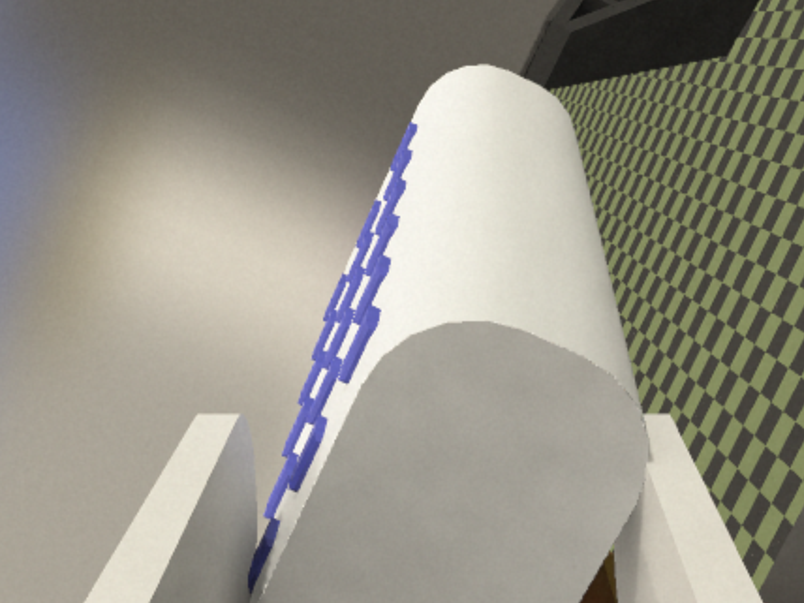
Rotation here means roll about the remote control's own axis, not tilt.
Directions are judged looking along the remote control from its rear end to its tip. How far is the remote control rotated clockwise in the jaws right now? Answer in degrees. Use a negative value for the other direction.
25

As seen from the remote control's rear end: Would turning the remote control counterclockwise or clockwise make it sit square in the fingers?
Counterclockwise

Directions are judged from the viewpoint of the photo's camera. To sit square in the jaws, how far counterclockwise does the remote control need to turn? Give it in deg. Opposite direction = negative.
25

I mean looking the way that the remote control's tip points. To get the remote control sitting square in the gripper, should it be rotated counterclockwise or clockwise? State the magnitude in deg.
Counterclockwise, 25°
